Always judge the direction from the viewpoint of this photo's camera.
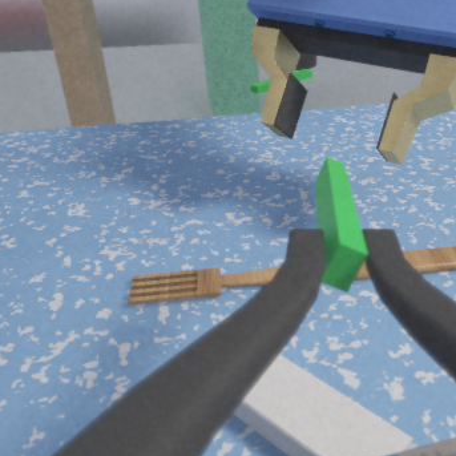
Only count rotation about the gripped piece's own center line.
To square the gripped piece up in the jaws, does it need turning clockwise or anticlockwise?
Anticlockwise

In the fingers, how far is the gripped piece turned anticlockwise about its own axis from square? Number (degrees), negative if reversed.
-25
